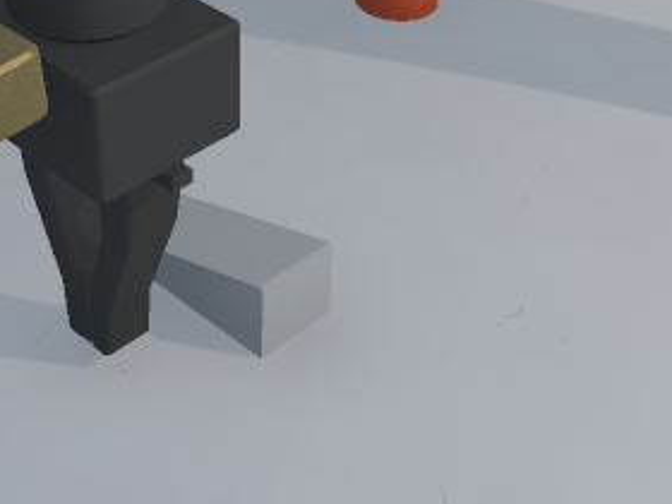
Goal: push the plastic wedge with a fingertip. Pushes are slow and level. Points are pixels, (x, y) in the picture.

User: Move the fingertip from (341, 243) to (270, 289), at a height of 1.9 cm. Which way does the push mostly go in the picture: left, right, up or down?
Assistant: left

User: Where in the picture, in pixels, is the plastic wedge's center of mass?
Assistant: (224, 262)

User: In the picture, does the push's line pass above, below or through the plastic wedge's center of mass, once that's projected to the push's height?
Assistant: Below it

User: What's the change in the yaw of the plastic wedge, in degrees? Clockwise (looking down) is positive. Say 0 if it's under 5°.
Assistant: 27
